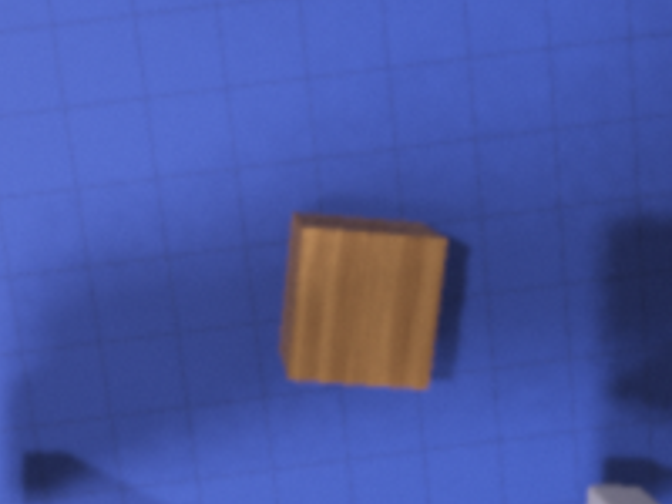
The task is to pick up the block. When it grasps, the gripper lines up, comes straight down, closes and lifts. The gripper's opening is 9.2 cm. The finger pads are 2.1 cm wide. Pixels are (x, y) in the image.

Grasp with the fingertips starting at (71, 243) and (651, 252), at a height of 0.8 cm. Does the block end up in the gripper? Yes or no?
Yes
